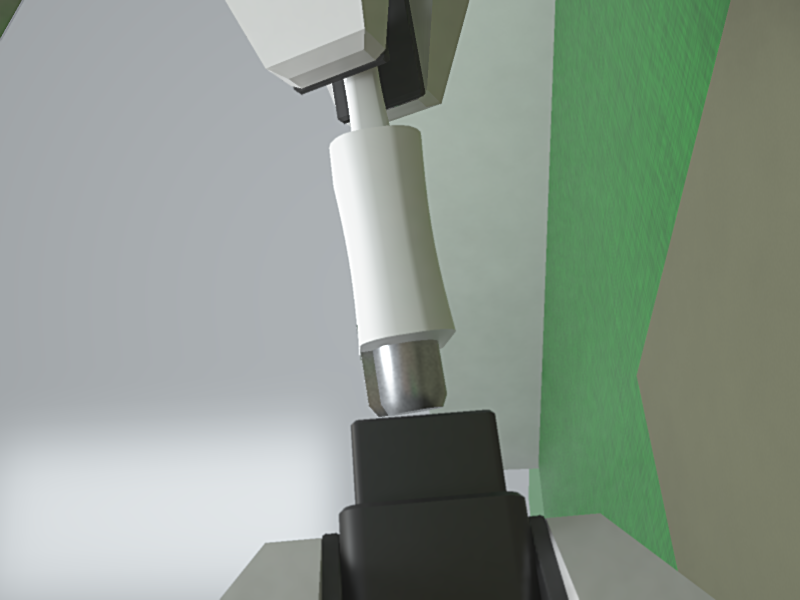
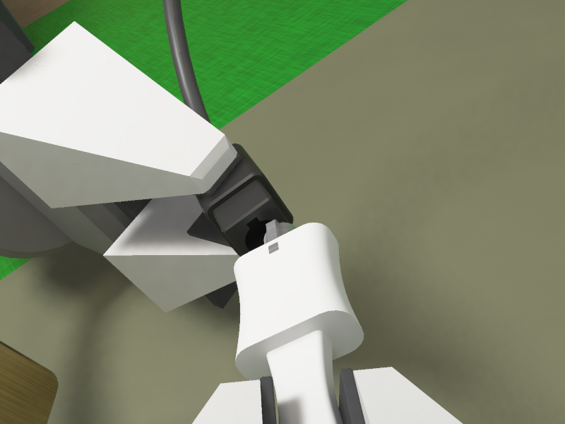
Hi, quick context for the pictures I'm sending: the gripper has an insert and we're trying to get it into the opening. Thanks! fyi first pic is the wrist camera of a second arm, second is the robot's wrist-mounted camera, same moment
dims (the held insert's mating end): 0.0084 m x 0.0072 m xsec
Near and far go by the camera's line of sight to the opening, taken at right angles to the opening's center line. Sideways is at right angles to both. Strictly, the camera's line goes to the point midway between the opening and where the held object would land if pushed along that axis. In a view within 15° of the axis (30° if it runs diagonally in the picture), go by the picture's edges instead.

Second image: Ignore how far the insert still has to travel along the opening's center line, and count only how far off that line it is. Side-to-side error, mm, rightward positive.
3.1 mm
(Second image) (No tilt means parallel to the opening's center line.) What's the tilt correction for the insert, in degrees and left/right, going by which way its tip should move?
16° left
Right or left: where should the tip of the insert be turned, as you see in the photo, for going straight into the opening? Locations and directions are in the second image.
left
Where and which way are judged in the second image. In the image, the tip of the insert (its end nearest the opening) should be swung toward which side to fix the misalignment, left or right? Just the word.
left
